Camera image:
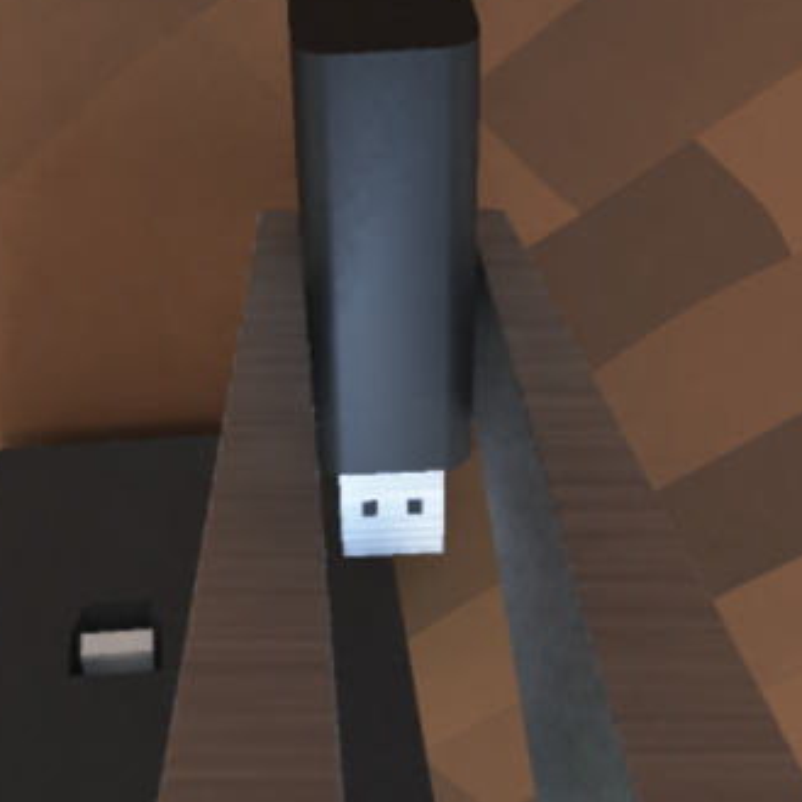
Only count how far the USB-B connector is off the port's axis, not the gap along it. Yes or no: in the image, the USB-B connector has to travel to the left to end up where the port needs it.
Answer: Yes
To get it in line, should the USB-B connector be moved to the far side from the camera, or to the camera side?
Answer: To the far side from the camera, 2.3 mm.
